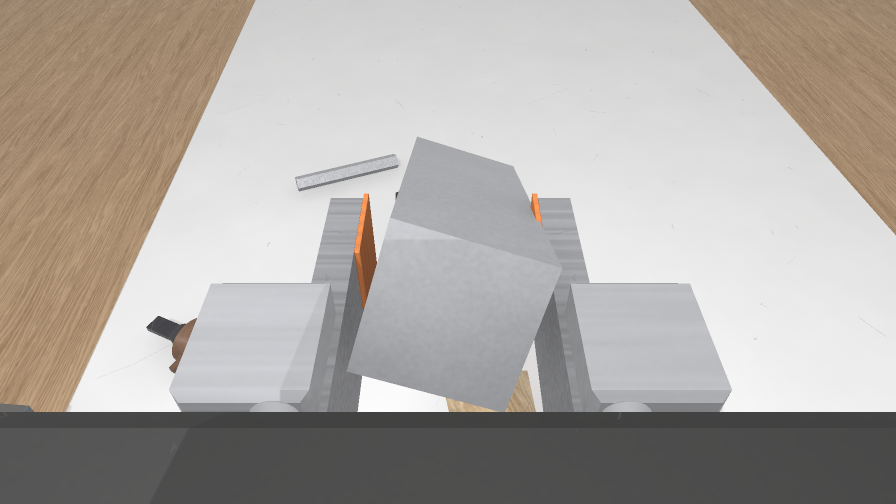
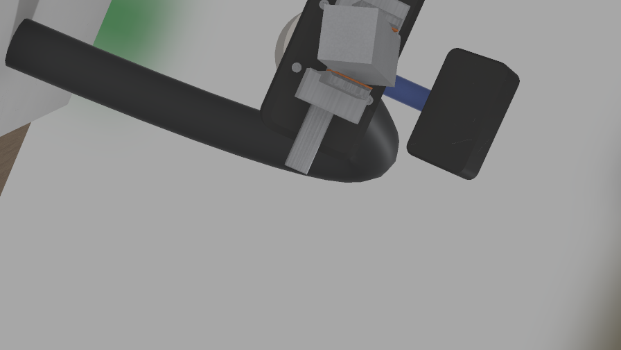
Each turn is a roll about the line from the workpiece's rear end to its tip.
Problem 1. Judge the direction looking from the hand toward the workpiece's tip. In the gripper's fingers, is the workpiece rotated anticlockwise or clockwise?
clockwise

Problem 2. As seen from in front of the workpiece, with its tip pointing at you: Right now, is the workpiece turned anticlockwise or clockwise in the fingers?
anticlockwise
